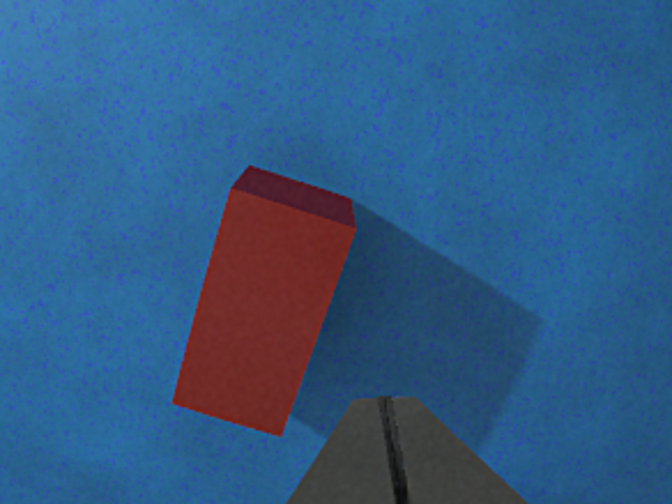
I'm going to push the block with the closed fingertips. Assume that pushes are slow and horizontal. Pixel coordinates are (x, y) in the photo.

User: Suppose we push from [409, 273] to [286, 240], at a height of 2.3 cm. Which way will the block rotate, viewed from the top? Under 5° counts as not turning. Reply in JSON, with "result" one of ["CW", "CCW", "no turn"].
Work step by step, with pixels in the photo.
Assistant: In the photo, it goes mostly left.
The center of mass is at [263, 297].
The push's line passes above the center of mass.
Pushing left, above the center of mass, turns it counterclockwise.
Answer: {"result": "CCW"}
